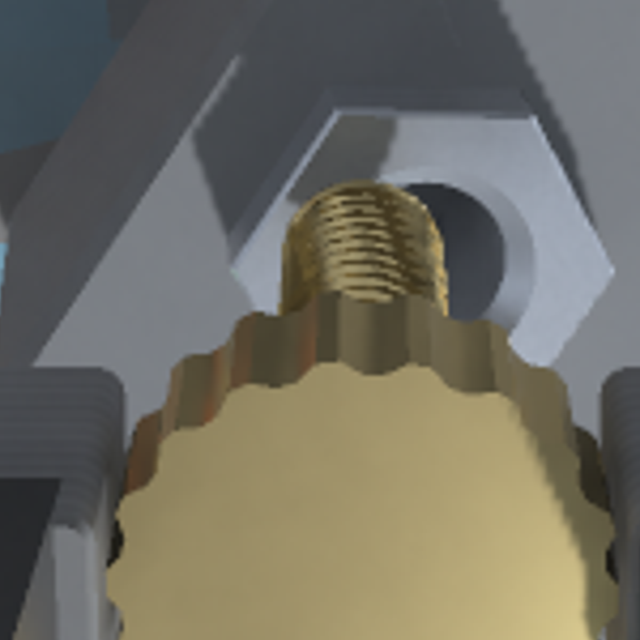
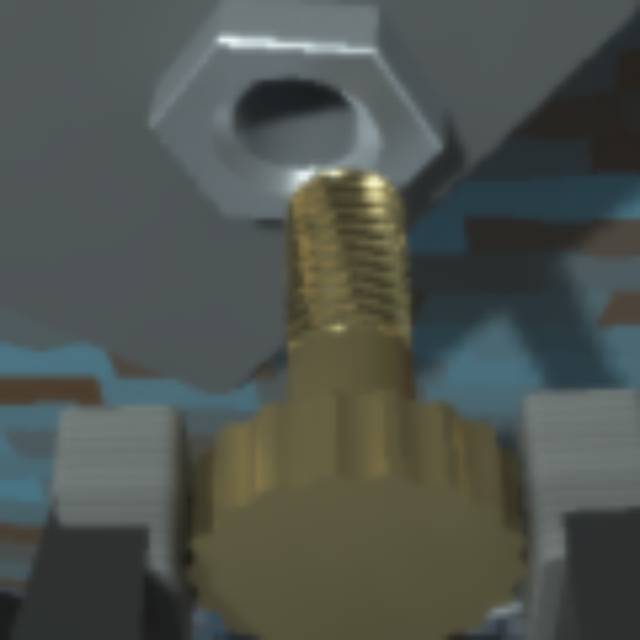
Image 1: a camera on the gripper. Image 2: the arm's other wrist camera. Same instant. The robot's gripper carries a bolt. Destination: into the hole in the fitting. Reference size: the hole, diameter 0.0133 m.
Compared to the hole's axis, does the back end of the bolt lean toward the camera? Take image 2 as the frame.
yes

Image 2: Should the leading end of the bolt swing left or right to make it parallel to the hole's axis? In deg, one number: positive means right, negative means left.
+5.4

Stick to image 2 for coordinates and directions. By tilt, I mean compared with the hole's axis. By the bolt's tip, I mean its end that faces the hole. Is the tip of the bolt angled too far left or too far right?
Too far left

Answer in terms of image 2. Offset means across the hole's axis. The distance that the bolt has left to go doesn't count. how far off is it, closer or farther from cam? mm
farther, 3.6 mm

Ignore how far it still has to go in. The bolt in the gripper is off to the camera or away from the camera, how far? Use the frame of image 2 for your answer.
Away from the camera, 3.6 mm.
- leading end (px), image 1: (363, 249)
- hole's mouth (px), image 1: (425, 272)
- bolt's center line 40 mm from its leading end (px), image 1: (363, 561)
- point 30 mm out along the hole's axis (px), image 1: (486, 457)
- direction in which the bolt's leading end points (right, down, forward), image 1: [0.00, -0.31, 0.95]
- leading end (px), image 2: (344, 207)
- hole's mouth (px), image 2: (294, 139)
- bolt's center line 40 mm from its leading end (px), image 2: (356, 545)
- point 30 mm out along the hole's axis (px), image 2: (262, 384)
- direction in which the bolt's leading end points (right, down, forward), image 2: [-0.01, -0.71, 0.70]
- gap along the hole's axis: 5.1 mm
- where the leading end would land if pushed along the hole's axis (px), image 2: (348, 170)
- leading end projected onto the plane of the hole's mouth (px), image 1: (356, 223)
